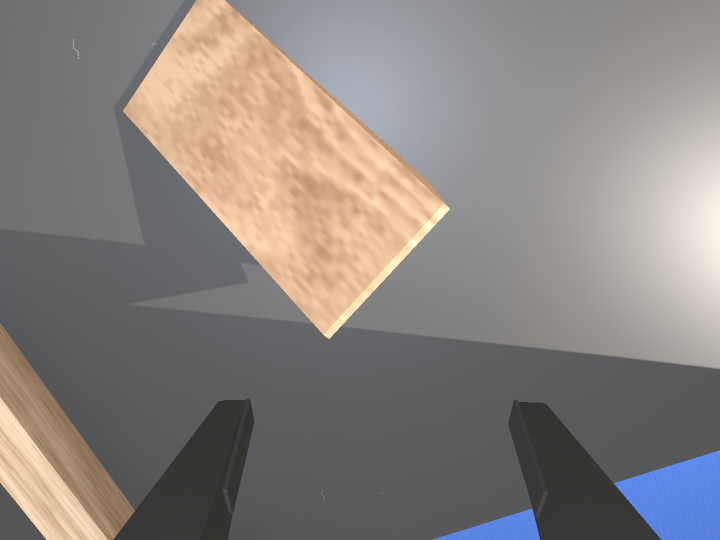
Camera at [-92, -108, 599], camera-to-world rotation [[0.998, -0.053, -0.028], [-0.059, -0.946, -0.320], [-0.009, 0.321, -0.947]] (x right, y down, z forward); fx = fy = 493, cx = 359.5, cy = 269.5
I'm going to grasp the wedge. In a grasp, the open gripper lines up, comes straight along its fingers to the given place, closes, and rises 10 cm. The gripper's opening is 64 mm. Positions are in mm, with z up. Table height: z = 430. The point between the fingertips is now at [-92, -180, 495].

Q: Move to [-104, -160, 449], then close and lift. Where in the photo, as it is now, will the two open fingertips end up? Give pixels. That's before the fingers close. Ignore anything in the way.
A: [237, 274] and [435, 275]

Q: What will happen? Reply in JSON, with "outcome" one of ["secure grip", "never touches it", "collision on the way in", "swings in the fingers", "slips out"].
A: {"outcome": "slips out"}
